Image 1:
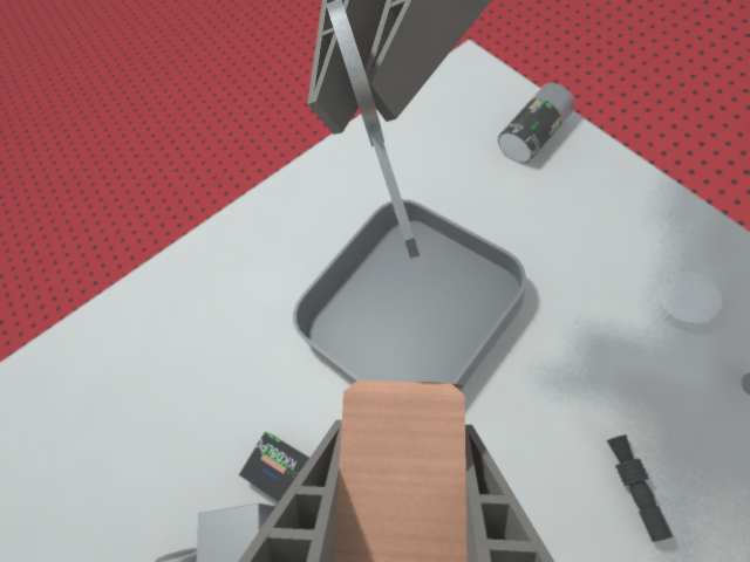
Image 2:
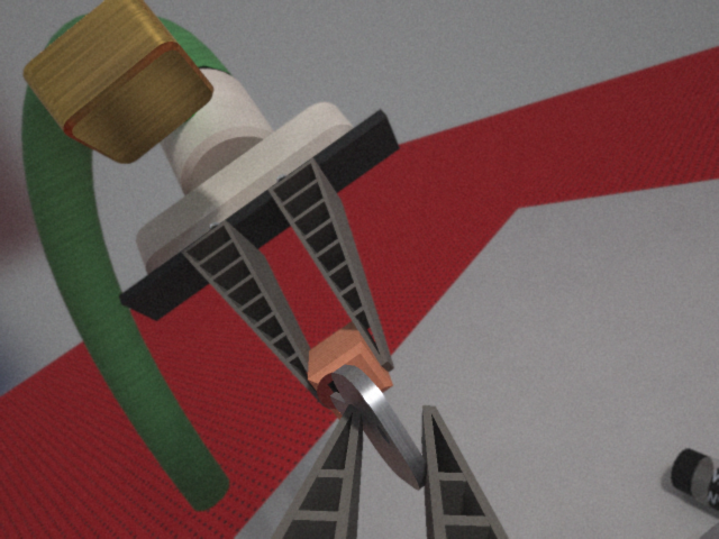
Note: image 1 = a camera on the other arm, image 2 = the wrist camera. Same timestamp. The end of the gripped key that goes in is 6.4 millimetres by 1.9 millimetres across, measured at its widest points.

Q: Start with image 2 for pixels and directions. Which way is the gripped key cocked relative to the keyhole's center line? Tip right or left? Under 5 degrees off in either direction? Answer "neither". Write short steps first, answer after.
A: Tip at [337, 403]
50 mm back along its center line: [397, 433]
If it were straight, that would be at [348, 532]
The difference has a component of 57.7 px right
At about 5.95 px/mm, that's 57.7 / 5.95 = 9.7 mm
Its back end leans asin(9.7 / 50) = 11° that way, so its tip points left
Answer: Left
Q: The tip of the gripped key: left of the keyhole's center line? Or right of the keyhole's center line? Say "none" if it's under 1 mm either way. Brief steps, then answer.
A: Tip at [337, 403], keyhole at [336, 390]
Gap along the axis ≈ 23.4 mm
Pushed straight in, it lands at [334, 370]
Its miss has a component of 0.7 px left
Scale that way ≈ 3.2 px/mm
Offset = 0.7 / 3.2 = 0.2 mm
Answer: none
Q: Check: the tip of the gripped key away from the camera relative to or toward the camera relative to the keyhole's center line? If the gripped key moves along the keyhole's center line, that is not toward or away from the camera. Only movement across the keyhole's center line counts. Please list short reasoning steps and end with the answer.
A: Image 2: tip at [337, 403], keyhole at [336, 390]
Image 1: tip at [415, 257], keyhole at [429, 385]
Let g be the gap along the axis, d the offset away from image 2's camera, and s the offset to the right in image 2
s ≈ -0.2 mm
In image 2 it looks 3.2 mm out along the axis: 0.4 g + 0.92 d = 3.2
In image 1 it looks 23.9 mm out along the axis: 0.99 g - 0.09 d - 0.05 s = 23.9
Solving: g = 23.5 mm, d = -6.7 mm
Answer: Toward
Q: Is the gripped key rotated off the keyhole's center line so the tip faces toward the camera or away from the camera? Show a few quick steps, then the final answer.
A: Tip at [337, 403]
50 mm back along its center line: [397, 433]
If it were straight, that would be at [348, 532]
The difference has a component of 80.8 px toward the camera
At about 5.42 px/mm, that's 80.8 / 5.42 = 14.9 mm
Its back end leans asin(14.9 / 50) = 17° that way, so its tip points away from the camera
Answer: Away
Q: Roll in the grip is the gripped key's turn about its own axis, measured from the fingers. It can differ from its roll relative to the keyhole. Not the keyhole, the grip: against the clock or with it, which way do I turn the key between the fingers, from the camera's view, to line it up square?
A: with
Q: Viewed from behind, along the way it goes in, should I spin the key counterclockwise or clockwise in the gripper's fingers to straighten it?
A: clockwise
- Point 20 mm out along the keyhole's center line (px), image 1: [430, 283]
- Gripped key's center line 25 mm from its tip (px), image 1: [376, 137]
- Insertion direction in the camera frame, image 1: [-0.04, 0.96, -0.29]
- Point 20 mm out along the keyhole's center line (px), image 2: [339, 419]
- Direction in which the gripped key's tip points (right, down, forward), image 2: [-0.25, 0.15, 0.96]
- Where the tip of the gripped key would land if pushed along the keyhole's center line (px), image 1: [412, 382]
